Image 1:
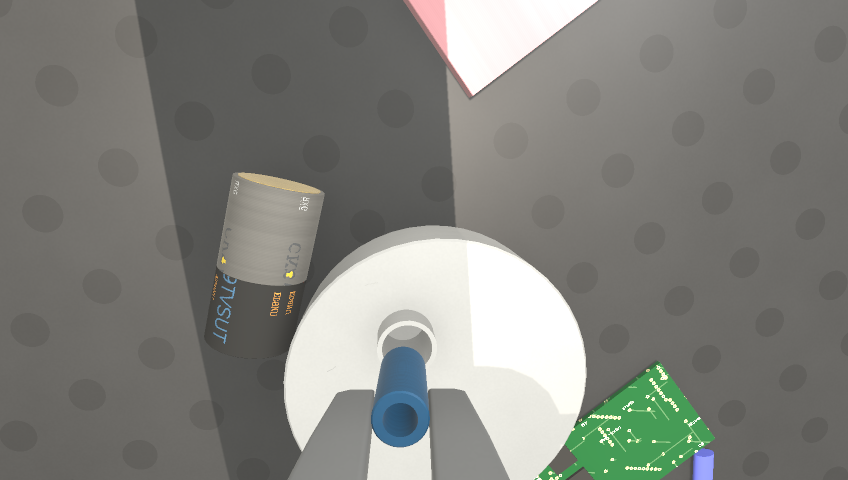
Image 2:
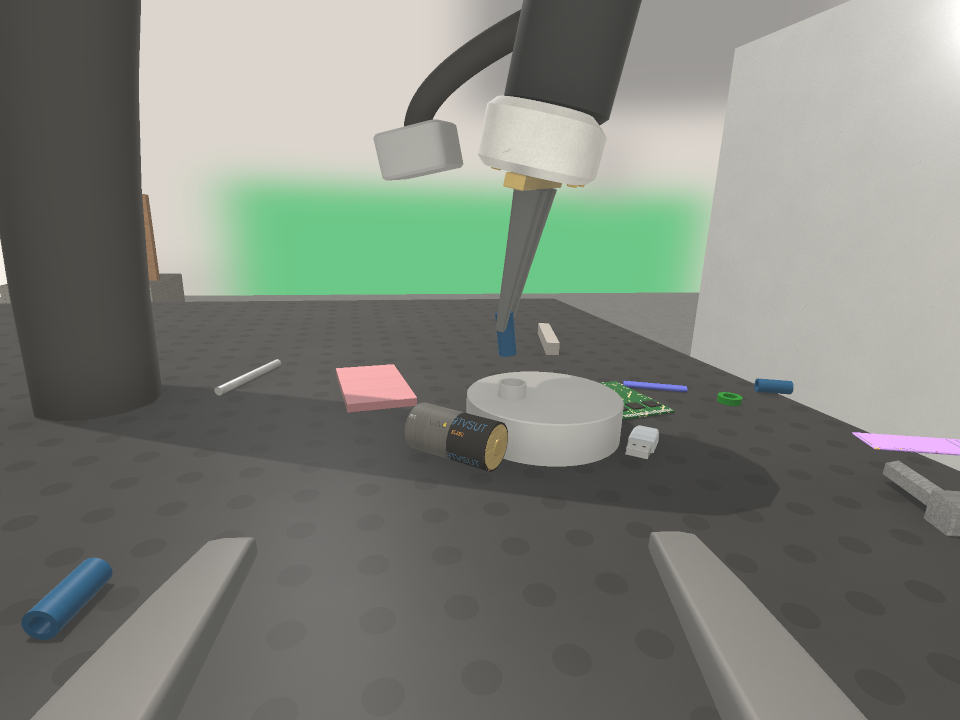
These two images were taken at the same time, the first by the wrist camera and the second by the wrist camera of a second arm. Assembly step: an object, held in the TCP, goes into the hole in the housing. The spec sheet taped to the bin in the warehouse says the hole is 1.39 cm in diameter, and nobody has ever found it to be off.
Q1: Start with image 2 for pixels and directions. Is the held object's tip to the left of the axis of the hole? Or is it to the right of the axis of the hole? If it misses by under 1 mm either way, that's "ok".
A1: Left
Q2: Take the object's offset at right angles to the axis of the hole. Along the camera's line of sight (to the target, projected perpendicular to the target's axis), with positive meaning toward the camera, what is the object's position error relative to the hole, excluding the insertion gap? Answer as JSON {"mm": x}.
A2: {"mm": 1.1}
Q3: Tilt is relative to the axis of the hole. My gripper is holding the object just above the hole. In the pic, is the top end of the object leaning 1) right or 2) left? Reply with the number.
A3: 2
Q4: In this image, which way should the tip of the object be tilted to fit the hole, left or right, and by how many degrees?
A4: Left, 7 degrees
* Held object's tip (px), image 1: (403, 368)
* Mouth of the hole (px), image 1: (407, 349)
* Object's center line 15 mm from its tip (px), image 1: (401, 396)
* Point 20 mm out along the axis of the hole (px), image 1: (412, 386)
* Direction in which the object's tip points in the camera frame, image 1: [-0.03, -0.08, 1.00]
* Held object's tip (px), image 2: (507, 354)
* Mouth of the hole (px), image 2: (512, 382)
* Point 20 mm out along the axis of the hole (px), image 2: (514, 349)
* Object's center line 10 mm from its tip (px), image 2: (506, 337)
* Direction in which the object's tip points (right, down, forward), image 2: [0.10, 0.95, 0.30]
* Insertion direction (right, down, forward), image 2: [-0.03, 0.96, 0.27]
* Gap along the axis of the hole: 17.5 mm
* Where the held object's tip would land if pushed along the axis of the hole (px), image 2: (506, 382)
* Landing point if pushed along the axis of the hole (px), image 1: (400, 337)
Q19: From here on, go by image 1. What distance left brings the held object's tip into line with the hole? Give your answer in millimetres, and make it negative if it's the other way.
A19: -1.6
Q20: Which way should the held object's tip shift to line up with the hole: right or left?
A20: Right
